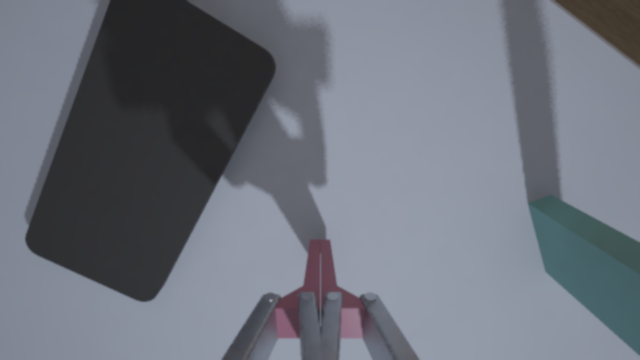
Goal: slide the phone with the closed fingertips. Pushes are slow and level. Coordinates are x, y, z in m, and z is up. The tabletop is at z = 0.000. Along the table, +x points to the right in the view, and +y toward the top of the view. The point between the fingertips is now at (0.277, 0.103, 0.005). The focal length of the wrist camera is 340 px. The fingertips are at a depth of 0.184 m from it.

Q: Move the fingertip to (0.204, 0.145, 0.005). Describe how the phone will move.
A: It slides along with almost no turn.

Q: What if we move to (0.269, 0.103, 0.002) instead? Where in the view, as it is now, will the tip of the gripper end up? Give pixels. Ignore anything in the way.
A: (305, 249)

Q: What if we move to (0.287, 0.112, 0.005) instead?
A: (337, 237)
